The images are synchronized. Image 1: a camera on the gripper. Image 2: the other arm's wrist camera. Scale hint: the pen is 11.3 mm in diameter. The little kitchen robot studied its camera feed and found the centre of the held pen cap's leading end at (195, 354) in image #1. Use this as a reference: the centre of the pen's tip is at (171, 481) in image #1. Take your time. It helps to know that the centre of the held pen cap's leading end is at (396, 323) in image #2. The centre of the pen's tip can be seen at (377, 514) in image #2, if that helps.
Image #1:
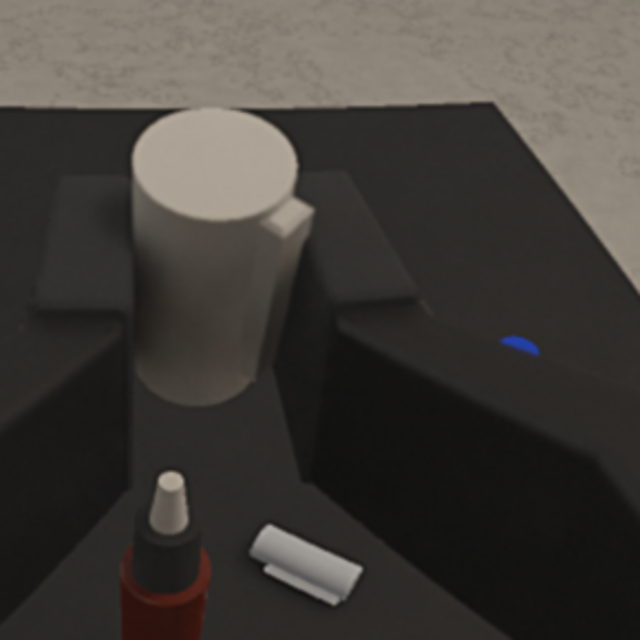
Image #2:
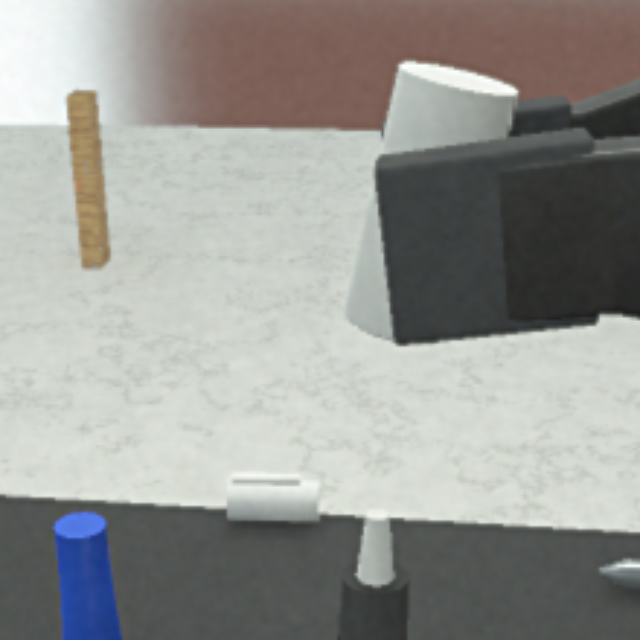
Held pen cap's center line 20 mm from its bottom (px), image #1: (206, 248)
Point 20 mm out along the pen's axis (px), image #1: (175, 394)
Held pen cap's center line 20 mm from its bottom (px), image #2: (432, 178)
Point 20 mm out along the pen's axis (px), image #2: (382, 389)
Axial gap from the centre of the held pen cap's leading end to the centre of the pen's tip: 29 mm
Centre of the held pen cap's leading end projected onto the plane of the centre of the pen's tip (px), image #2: (387, 508)
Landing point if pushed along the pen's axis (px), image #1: (185, 488)

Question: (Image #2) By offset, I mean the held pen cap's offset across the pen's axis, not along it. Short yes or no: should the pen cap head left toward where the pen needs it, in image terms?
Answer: Yes

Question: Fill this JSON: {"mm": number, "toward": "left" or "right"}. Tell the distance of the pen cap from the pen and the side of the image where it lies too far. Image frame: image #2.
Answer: {"mm": 1, "toward": "right"}

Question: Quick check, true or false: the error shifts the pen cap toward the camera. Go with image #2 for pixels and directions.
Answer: False

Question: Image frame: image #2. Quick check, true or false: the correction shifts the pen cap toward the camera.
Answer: True

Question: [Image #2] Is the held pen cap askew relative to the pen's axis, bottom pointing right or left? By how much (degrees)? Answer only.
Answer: 11 deg left

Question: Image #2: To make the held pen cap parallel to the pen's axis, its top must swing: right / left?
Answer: Left
